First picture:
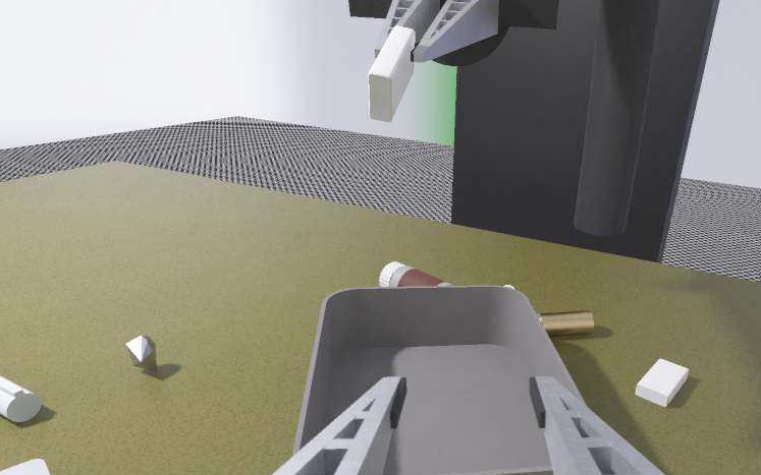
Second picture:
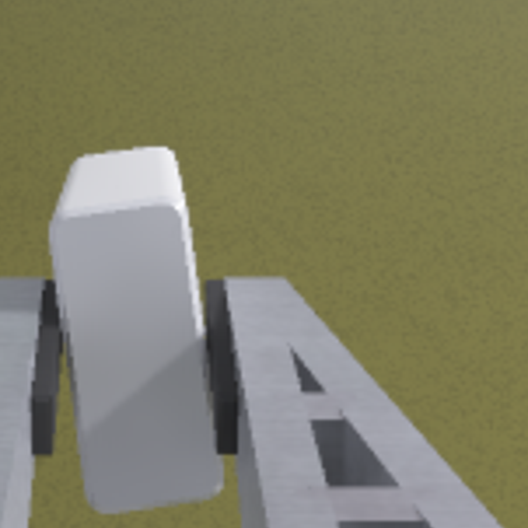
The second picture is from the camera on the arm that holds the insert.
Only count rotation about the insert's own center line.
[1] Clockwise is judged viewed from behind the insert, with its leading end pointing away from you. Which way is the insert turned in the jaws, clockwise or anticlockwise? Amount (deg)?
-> 8° anticlockwise
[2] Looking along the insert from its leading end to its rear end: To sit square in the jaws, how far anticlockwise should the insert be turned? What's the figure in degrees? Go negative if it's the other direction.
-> 8
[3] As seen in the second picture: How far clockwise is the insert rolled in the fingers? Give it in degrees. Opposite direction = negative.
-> -8
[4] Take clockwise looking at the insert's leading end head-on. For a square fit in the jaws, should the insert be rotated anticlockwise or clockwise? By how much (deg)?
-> 8° anticlockwise
